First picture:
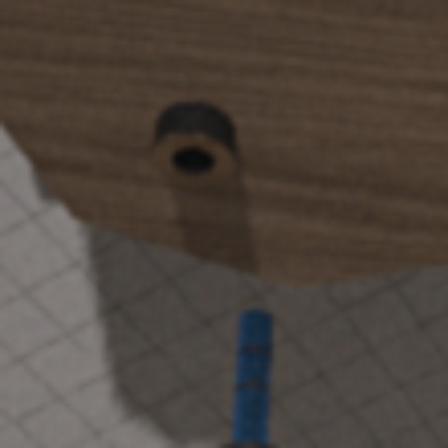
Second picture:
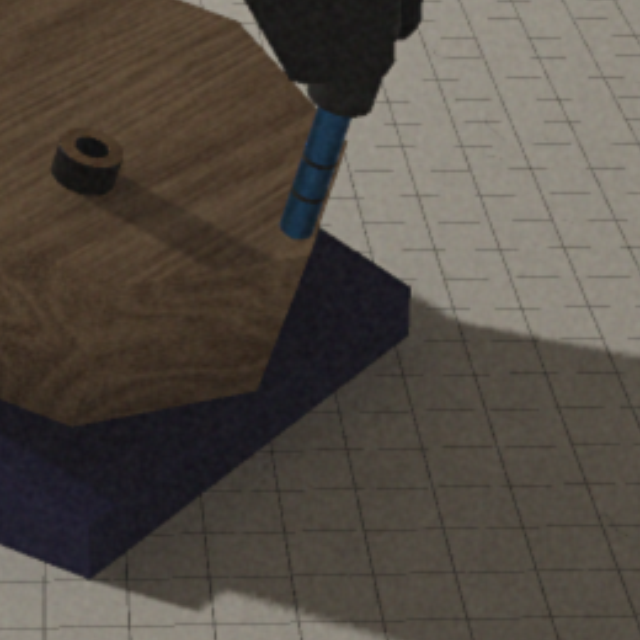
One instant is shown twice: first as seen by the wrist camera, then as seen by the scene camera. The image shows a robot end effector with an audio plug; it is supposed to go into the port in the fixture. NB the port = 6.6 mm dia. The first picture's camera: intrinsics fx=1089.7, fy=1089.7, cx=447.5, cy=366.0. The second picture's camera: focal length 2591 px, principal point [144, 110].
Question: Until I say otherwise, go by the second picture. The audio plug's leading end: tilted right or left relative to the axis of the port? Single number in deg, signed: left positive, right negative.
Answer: -2.1
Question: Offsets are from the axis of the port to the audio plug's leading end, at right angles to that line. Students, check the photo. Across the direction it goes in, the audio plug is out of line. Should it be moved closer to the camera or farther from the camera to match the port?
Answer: Farther
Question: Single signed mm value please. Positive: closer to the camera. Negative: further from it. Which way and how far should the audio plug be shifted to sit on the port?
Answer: -5.9
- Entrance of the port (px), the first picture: [193, 161]
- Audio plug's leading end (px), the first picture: [256, 315]
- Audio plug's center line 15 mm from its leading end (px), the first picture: [252, 384]
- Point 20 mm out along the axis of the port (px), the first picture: [184, 266]
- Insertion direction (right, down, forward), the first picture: [-0.06, -0.85, 0.52]
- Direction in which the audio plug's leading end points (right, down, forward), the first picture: [-0.06, -0.83, 0.55]
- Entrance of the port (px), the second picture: [91, 147]
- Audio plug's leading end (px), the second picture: [294, 232]
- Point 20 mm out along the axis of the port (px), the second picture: [120, 59]
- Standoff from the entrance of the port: 1.1 mm
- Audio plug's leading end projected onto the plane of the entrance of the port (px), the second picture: [292, 237]
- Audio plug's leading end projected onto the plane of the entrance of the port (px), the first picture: [256, 310]
